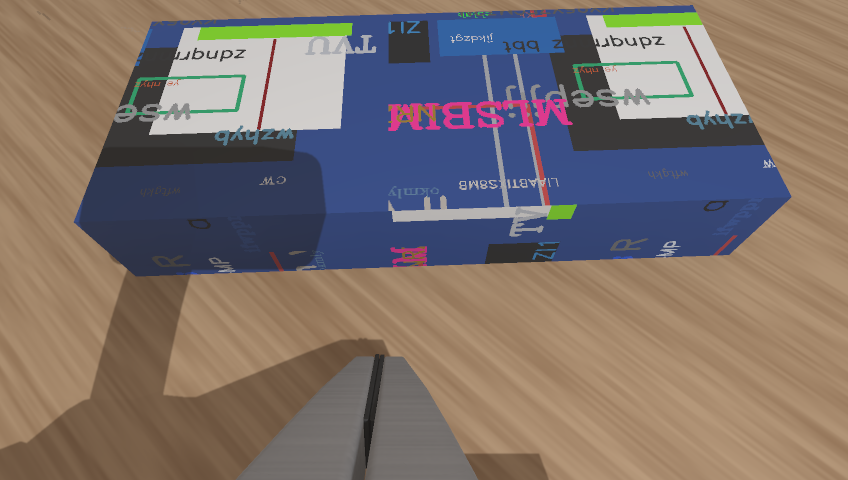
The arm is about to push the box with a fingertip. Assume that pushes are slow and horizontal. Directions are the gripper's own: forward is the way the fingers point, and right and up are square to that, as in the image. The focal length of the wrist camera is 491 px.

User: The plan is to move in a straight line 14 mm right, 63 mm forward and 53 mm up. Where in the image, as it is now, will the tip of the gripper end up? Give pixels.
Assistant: (442, 97)

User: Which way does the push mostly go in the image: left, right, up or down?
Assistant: up

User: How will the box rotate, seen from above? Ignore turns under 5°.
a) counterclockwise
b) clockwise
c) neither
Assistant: c
